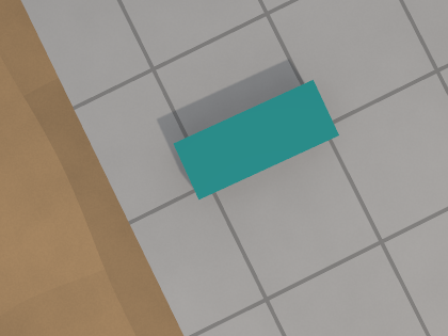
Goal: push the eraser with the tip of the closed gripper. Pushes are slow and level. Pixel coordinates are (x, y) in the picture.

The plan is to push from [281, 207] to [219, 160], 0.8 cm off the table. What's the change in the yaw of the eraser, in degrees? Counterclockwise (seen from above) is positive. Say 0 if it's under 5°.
-28

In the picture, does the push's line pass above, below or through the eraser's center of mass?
Below it

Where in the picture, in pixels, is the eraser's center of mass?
[254, 140]

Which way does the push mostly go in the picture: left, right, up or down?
left
